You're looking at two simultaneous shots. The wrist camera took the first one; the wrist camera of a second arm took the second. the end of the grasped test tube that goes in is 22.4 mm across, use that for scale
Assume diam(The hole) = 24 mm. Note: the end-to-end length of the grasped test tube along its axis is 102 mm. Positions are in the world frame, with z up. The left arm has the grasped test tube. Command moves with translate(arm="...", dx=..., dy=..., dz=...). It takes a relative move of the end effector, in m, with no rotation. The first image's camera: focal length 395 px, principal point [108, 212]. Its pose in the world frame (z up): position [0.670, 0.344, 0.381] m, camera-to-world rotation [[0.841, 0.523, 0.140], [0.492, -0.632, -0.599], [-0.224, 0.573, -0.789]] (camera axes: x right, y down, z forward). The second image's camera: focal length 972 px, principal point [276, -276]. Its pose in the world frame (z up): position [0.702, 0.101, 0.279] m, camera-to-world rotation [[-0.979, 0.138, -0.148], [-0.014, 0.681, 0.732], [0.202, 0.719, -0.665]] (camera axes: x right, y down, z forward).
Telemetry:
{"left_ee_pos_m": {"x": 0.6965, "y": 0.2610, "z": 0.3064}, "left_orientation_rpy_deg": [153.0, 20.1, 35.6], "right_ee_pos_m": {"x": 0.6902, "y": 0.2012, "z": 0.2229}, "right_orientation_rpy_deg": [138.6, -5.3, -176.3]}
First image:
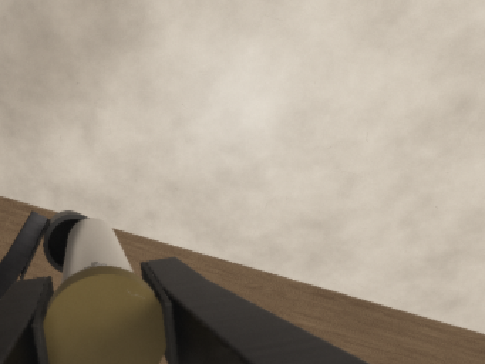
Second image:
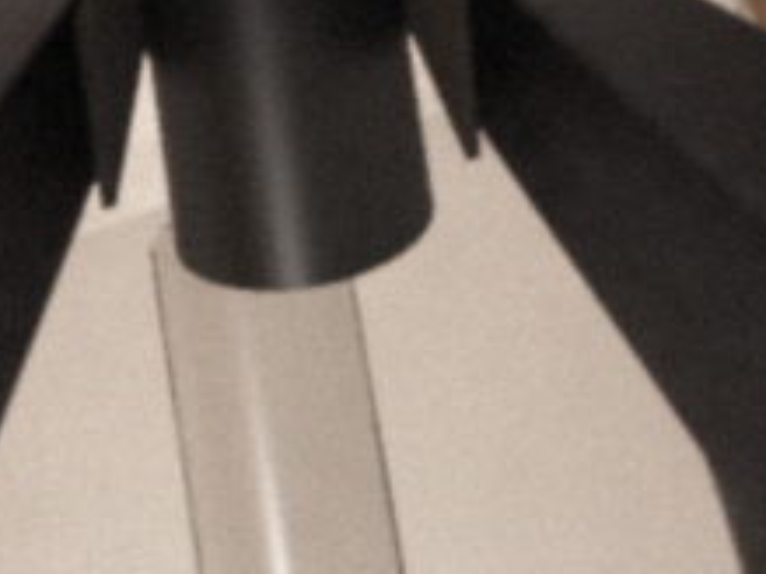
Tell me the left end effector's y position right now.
0.2610
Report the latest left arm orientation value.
[153.0, 20.1, 35.6]
